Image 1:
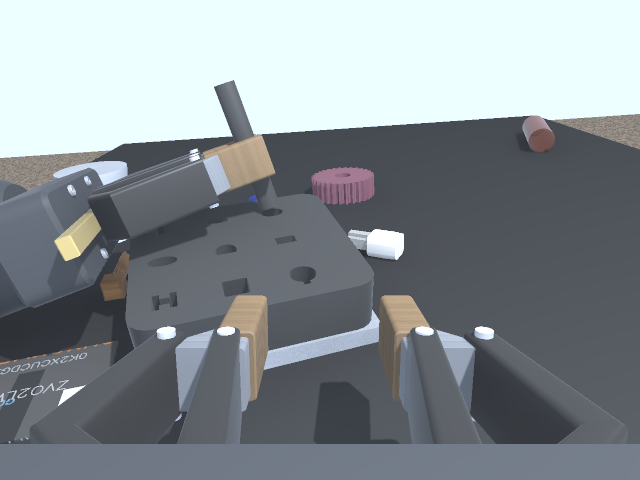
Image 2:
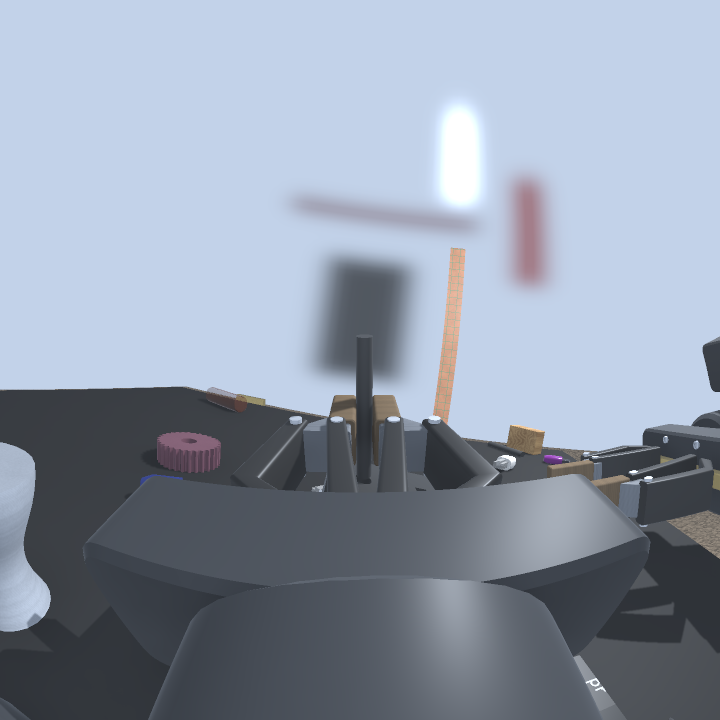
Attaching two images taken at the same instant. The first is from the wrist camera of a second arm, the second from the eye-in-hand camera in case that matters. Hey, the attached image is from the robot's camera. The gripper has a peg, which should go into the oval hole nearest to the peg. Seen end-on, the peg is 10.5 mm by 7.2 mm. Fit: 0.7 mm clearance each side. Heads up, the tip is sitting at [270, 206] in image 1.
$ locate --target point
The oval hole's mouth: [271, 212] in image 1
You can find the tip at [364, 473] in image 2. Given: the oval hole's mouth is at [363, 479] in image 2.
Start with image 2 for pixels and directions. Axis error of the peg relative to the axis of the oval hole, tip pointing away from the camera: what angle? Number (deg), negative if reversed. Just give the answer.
+15.1
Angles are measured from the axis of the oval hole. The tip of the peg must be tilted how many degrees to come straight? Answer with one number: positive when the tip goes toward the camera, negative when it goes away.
+15.1°
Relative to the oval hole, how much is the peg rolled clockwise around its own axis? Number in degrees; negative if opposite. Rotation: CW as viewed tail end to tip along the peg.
0.0
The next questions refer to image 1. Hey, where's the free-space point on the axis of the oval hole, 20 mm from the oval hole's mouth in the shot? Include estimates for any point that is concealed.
[268, 178]
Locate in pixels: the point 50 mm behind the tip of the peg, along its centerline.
[235, 115]
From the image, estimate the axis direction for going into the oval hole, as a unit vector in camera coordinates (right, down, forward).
[0.02, 0.85, 0.52]
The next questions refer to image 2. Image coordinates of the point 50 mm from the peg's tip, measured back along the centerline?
[364, 372]
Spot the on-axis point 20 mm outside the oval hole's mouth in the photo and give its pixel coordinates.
[374, 441]
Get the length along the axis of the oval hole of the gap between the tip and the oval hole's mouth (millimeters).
3 mm
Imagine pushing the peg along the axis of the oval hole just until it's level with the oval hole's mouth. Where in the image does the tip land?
[362, 479]
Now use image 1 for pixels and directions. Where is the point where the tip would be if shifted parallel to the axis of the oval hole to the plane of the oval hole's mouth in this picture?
[270, 212]
